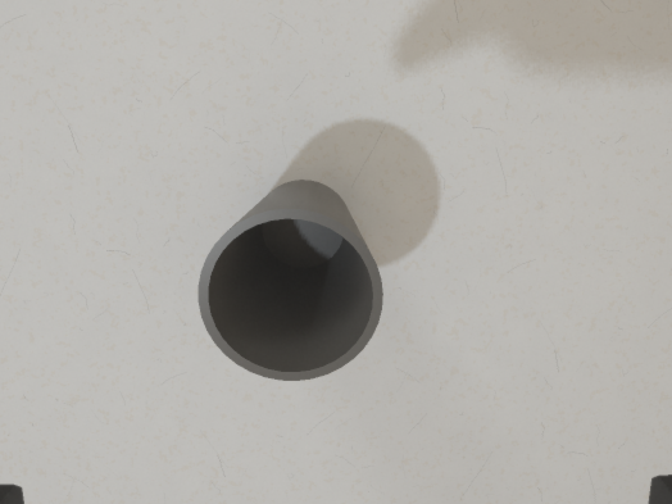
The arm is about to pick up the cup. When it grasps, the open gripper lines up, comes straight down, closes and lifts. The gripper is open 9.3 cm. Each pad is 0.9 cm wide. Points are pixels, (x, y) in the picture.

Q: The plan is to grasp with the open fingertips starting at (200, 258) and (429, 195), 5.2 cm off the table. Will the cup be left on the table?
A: No.
